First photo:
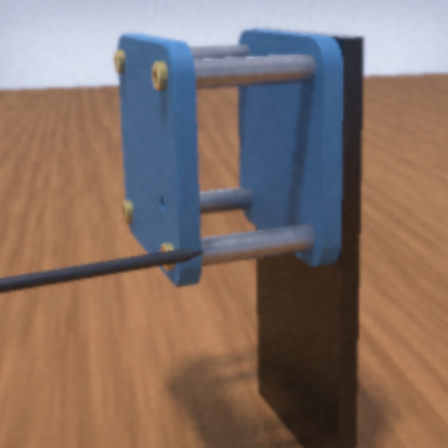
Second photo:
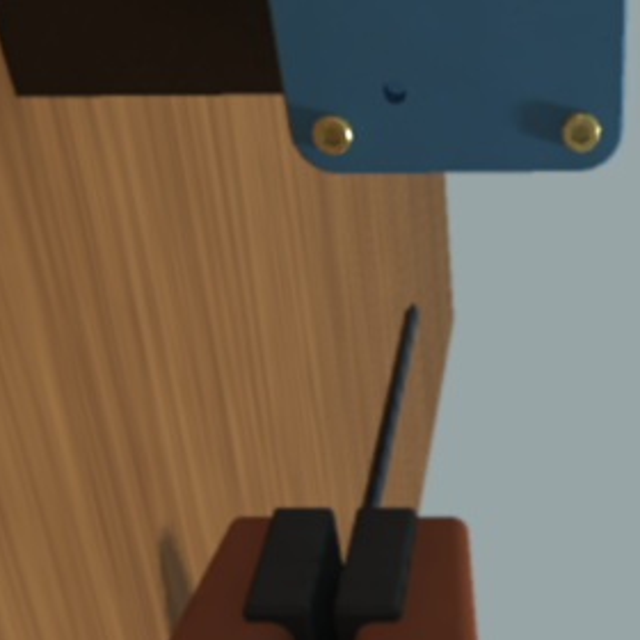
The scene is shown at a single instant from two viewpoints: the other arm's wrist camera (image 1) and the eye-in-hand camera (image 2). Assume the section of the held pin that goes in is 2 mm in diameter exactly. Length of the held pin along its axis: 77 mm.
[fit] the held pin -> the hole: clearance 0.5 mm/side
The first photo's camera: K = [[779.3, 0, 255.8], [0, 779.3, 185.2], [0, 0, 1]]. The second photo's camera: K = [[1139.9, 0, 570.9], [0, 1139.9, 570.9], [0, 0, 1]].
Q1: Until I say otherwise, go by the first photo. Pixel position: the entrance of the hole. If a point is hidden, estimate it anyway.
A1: x=162, y=204
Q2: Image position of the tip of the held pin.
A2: x=203, y=251
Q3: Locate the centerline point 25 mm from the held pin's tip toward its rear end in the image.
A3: x=24, y=281
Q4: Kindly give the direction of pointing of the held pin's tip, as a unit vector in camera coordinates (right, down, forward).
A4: [0.93, -0.13, 0.35]
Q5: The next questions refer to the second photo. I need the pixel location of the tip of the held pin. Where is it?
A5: x=414, y=303
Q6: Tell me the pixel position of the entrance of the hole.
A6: x=394, y=92
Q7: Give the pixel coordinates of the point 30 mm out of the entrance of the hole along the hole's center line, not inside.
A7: x=368, y=192
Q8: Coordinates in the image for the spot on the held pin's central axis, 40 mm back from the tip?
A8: x=377, y=476
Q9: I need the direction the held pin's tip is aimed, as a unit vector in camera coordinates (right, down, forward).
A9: [0.00, -0.66, 0.75]
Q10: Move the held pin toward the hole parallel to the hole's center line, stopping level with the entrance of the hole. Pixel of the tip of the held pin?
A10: x=414, y=298
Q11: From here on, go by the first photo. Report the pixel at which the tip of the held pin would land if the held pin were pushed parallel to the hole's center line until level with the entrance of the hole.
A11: x=213, y=250
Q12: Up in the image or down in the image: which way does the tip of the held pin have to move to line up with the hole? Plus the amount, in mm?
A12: Up, 8.4 mm
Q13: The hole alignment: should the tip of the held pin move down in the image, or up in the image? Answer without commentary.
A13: Up
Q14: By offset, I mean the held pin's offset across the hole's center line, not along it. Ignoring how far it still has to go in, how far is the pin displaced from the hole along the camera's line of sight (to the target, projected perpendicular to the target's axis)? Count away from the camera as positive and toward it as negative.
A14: -26.7 mm
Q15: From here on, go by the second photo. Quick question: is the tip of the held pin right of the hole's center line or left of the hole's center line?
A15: Right
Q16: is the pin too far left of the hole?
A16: no
